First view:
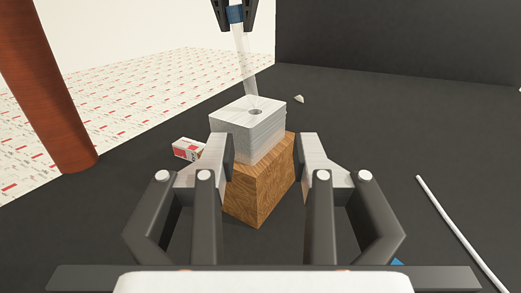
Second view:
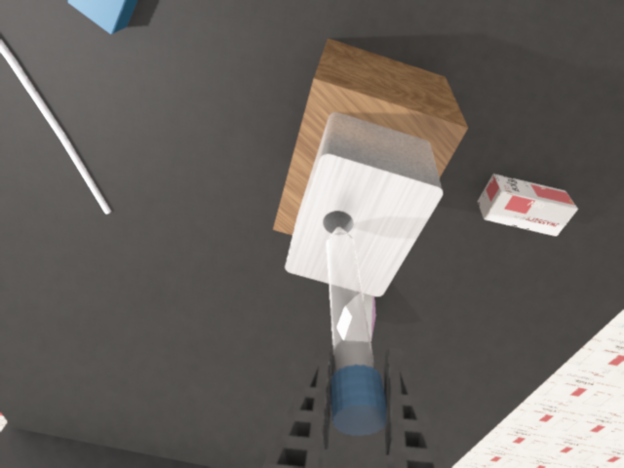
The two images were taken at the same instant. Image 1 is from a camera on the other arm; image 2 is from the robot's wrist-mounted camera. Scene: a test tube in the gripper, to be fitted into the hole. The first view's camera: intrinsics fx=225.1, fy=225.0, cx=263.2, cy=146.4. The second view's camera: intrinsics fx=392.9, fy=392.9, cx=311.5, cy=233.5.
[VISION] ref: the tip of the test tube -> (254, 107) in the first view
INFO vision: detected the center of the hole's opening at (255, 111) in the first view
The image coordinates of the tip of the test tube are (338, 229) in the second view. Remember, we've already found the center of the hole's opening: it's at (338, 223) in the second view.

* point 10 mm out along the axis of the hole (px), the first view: (254, 102)
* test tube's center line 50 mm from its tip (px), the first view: (244, 54)
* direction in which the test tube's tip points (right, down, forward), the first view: [0.15, 0.80, 0.58]
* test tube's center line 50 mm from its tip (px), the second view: (348, 315)
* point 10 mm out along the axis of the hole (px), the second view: (336, 237)
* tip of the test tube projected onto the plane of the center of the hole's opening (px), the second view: (339, 224)
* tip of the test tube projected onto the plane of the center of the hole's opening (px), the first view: (254, 111)
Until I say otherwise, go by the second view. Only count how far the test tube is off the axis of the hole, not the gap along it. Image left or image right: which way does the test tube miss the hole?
Image right
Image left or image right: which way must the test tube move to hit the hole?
Image left
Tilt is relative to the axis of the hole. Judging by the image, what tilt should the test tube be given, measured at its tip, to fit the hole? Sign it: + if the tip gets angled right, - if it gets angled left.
7°
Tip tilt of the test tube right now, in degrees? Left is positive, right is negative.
+7°
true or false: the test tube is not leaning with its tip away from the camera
false
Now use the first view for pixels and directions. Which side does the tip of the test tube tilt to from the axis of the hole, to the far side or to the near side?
far side
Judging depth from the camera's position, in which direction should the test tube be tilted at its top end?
Away from the camera's position
